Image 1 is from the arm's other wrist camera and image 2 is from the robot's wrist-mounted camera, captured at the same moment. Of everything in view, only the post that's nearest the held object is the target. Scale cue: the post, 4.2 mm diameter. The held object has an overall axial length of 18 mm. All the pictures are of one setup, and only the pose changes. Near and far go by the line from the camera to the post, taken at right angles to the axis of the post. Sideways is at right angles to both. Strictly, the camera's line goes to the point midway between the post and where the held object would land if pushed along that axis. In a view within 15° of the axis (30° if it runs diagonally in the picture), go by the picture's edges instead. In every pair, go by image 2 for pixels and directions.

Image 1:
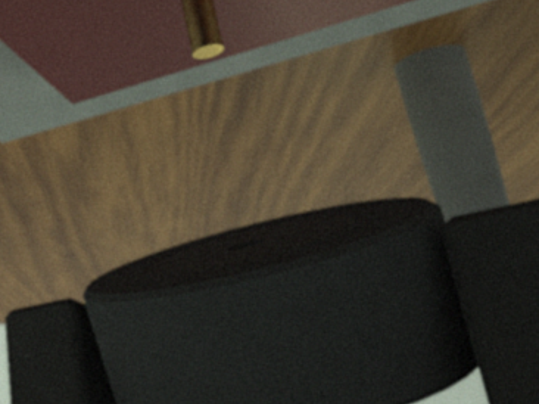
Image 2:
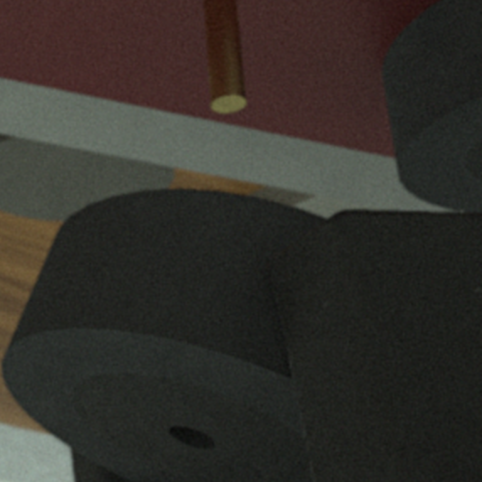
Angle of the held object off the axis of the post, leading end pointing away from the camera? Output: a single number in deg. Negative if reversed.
+11
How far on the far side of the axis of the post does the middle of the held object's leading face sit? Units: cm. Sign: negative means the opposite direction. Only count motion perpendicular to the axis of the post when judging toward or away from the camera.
-0.2
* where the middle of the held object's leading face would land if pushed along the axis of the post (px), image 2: x=220, y=98

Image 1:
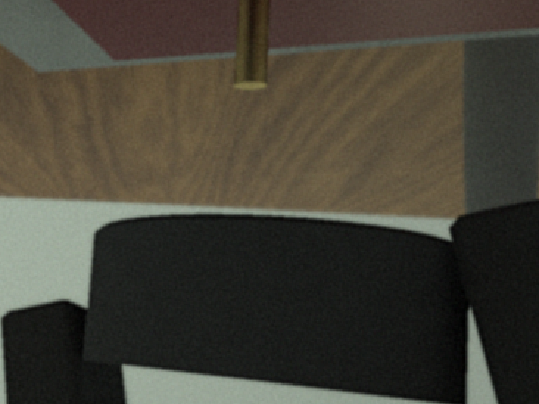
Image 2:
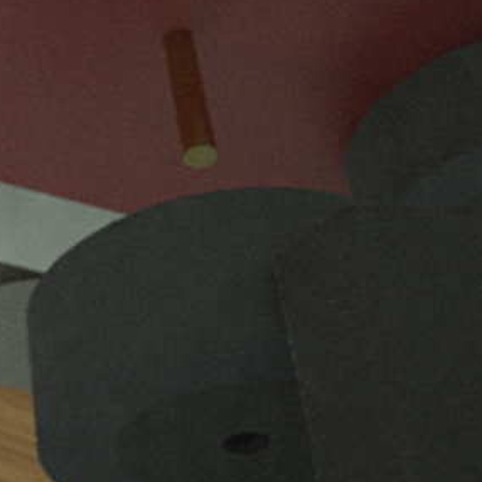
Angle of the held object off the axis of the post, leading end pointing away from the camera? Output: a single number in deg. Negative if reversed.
-1
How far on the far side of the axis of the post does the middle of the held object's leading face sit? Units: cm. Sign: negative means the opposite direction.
+0.3
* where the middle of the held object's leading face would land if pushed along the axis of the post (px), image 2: x=191, y=172
